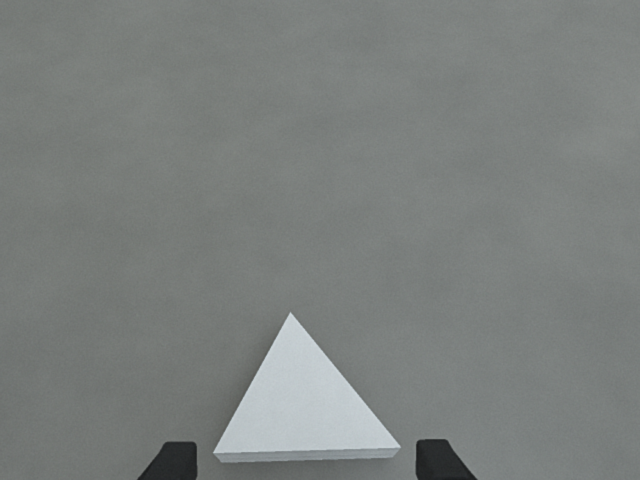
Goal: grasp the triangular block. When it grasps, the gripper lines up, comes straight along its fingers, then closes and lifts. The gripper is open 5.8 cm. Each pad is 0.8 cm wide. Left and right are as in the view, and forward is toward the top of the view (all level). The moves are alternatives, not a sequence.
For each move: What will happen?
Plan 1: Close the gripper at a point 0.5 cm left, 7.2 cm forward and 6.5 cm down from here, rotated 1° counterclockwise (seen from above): It slips out of the fingers as they lift.
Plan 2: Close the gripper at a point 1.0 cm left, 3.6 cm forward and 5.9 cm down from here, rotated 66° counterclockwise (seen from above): It slips out of the fingers as they lift.
